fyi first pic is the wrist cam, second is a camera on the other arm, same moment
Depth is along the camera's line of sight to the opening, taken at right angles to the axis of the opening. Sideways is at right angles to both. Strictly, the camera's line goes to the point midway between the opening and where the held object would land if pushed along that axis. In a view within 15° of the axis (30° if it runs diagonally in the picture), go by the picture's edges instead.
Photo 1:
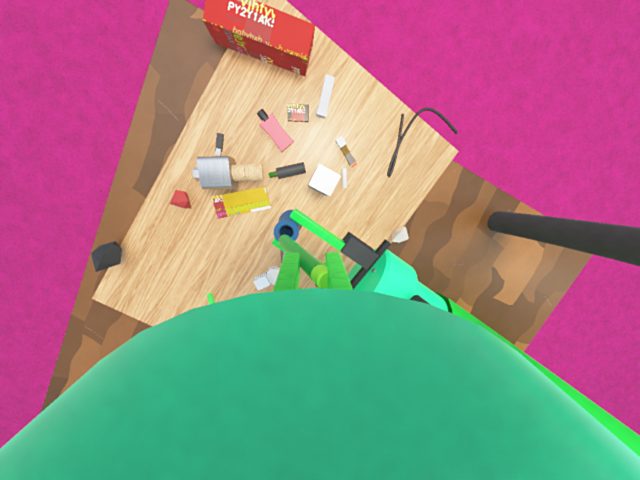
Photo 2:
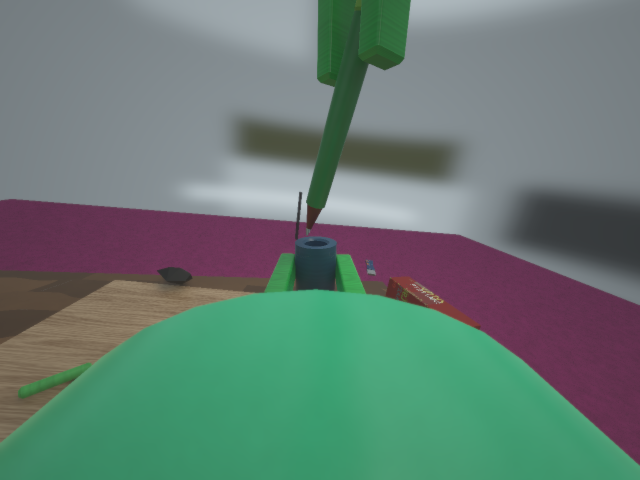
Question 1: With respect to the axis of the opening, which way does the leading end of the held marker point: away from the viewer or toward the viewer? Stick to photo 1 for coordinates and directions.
Away
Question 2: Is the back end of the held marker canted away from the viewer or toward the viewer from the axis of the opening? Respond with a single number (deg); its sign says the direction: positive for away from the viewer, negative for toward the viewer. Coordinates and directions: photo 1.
-11.7
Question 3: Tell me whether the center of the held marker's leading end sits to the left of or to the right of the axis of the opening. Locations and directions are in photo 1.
Left
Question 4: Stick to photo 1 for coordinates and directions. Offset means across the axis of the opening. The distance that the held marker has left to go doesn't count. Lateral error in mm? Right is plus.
-5 mm
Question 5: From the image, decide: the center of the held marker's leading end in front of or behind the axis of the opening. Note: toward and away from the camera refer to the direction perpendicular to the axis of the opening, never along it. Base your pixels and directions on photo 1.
Behind
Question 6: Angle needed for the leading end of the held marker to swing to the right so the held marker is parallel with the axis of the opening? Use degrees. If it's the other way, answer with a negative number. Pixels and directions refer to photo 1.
+18.0
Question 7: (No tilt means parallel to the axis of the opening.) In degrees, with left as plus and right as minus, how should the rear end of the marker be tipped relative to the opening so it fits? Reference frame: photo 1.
+18.0°
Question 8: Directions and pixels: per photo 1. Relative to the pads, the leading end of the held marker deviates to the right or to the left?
Left
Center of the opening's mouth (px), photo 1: (286, 232)
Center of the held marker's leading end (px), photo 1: (279, 235)
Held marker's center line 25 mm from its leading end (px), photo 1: (285, 241)
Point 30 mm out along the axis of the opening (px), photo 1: (282, 241)
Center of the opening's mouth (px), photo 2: (315, 242)
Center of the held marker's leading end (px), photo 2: (306, 235)
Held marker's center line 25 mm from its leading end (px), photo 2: (317, 197)
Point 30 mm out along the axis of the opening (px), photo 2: (316, 190)
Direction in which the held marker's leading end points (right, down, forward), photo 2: [-0.26, 0.81, 0.53]
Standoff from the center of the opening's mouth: 3 mm
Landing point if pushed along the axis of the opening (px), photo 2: (306, 239)
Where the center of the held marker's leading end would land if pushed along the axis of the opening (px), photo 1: (279, 234)
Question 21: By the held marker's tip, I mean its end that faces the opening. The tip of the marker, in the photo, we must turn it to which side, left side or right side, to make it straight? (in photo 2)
right
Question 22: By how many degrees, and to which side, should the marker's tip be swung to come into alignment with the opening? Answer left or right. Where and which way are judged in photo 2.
13.4 degrees, right
